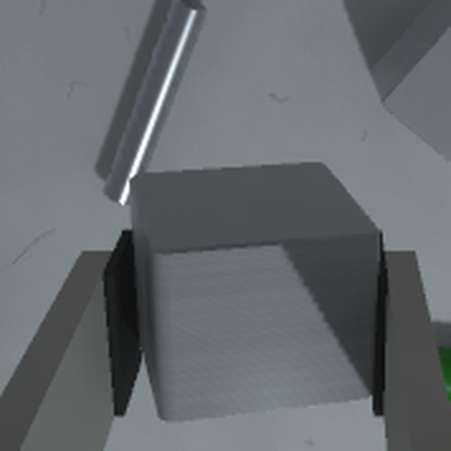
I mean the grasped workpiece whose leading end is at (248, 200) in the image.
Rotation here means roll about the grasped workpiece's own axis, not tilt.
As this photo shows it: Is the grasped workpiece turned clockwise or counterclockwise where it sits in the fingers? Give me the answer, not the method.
counterclockwise
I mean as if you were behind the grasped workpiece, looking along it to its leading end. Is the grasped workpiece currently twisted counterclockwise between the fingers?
no
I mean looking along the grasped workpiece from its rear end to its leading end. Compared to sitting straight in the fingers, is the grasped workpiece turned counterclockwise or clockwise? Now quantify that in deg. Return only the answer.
clockwise, 15°
